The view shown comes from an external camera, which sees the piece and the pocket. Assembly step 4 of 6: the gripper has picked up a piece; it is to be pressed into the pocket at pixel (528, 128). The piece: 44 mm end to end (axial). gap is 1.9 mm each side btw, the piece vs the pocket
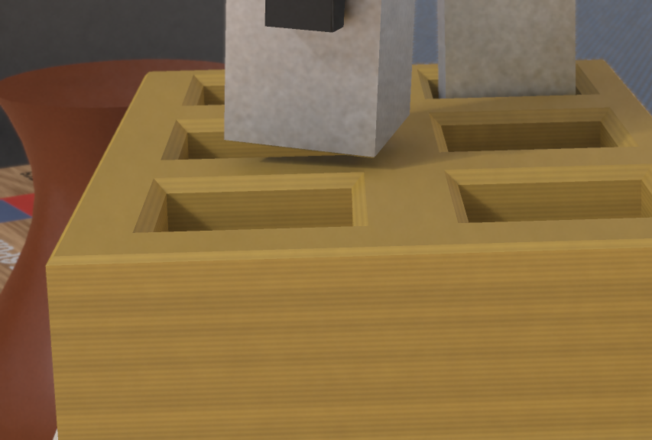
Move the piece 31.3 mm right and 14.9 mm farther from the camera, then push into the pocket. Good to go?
Not yet. Tilt the piece's upper end 4° left and 5° farther from the camera, pivoting on its lower end. Twist it 15° counterclockwise, as seen from its upper end. Then make that move, and slide it straight in.

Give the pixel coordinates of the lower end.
(319, 128)

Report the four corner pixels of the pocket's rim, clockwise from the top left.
(440, 114), (600, 109), (625, 144), (450, 149)

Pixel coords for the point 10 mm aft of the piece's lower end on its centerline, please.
(321, 62)

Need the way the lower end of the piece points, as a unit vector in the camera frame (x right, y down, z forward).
[-0.04, 0.94, 0.34]

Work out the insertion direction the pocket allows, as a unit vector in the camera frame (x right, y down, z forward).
[0.02, 0.97, 0.25]

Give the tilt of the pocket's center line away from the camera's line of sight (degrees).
78°

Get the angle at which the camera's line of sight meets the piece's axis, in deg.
73°

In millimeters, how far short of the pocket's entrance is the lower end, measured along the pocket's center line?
3.8 mm

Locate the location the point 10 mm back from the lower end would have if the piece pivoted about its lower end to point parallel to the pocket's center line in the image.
(317, 60)

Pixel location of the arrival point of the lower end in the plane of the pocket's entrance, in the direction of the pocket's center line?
(320, 153)

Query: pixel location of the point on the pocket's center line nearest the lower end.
(528, 104)
